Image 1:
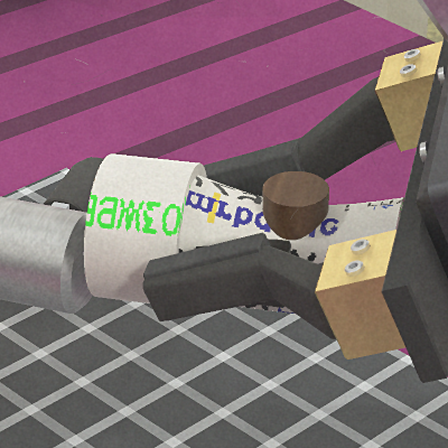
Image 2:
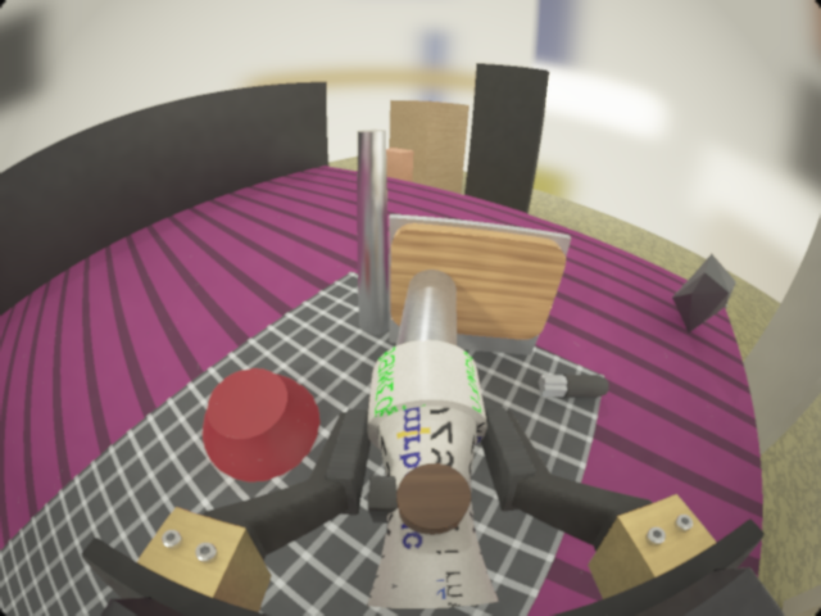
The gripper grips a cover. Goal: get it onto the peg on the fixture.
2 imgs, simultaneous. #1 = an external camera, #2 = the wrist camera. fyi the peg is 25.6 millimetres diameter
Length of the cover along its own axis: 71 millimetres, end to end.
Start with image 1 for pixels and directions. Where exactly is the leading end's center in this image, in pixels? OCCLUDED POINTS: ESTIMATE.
(103, 225)
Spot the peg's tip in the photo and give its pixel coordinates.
(87, 264)
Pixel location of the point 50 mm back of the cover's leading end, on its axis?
(306, 249)
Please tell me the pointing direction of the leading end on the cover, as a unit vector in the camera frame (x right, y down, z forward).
[-0.97, -0.12, 0.23]
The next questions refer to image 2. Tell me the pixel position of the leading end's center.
(424, 377)
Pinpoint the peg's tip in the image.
(422, 389)
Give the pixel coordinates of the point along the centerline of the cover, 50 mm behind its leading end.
(430, 525)
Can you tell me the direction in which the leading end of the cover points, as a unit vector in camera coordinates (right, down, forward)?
[0.00, -0.60, 0.80]
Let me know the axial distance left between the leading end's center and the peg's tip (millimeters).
4.3 mm
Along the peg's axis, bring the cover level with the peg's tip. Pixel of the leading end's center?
(425, 368)
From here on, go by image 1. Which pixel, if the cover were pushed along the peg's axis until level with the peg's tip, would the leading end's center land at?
(87, 222)
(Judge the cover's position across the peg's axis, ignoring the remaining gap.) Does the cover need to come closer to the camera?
No.
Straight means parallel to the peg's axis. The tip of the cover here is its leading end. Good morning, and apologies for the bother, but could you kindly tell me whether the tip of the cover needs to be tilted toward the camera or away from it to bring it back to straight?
Away
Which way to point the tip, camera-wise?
Away from the camera.
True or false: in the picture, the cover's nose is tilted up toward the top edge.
False
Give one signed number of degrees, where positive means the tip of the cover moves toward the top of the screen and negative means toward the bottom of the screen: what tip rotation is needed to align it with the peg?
4
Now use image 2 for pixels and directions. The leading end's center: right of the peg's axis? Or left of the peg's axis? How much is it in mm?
Right, 0.6 mm
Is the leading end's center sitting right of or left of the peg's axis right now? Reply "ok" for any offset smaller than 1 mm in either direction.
ok
